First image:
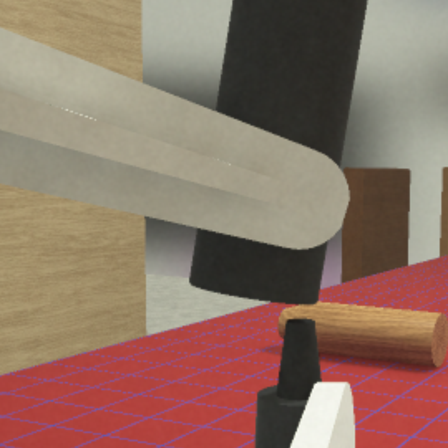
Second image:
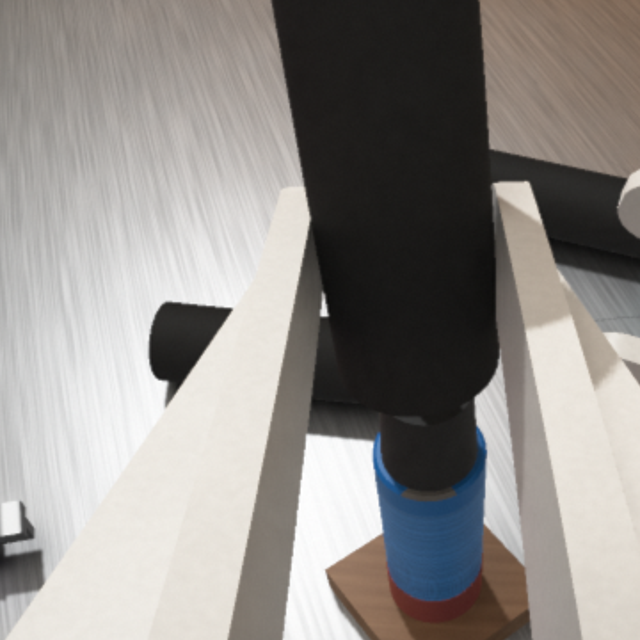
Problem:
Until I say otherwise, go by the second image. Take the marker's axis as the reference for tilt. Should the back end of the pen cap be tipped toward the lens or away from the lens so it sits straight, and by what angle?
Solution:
Toward the lens, 9°

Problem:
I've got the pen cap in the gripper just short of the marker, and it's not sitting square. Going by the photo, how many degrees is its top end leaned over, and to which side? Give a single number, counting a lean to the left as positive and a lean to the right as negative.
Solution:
2°

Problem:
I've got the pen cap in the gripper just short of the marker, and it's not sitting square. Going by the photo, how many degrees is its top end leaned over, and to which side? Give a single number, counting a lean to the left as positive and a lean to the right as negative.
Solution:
2°

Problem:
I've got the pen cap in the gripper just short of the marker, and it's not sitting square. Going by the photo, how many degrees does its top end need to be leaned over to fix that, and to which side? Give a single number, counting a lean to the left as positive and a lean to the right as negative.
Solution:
-2°

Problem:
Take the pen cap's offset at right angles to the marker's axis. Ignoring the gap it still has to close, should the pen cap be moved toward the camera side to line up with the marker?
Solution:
No

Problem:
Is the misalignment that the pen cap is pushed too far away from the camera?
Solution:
No

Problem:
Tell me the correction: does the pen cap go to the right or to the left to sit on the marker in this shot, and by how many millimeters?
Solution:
To the right, 0.7 millimeters

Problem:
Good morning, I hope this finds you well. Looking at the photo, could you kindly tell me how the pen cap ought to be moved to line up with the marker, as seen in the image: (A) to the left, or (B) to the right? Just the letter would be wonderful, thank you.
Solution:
B

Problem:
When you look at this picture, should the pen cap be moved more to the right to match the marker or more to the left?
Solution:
right
